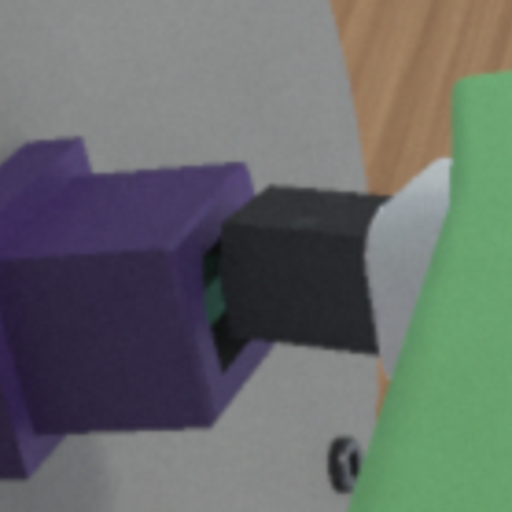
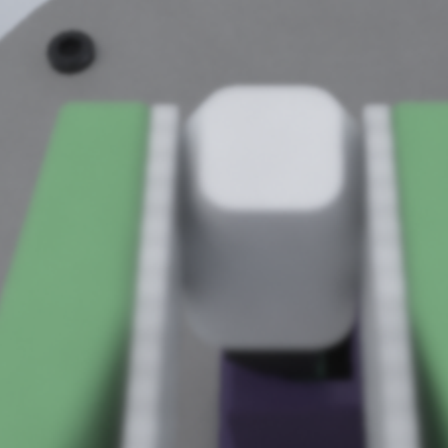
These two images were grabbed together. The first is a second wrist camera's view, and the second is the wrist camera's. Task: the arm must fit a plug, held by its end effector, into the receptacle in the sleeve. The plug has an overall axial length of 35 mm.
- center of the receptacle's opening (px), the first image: [233, 290]
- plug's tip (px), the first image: [252, 255]
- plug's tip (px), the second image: [271, 327]
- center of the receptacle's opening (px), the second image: [304, 335]
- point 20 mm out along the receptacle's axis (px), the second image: [286, 200]
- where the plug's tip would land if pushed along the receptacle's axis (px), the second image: [273, 339]
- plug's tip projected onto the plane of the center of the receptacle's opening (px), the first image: [222, 257]

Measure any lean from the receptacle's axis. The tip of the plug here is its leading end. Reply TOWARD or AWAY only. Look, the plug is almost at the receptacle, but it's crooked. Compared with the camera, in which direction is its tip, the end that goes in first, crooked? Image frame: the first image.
AWAY

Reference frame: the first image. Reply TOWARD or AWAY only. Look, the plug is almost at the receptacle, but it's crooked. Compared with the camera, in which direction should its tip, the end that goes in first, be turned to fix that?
TOWARD

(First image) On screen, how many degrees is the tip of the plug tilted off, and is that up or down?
8.4°, up

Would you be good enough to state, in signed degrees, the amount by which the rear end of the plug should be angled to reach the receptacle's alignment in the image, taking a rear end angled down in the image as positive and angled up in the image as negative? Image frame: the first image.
-8.4°

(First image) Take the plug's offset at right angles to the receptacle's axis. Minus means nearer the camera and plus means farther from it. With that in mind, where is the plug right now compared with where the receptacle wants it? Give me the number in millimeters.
-1 mm

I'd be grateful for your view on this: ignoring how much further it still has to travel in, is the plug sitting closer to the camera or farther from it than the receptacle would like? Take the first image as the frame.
closer

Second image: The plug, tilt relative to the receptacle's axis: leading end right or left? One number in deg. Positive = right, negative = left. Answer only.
-3.2

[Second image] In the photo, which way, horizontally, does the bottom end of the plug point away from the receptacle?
Left
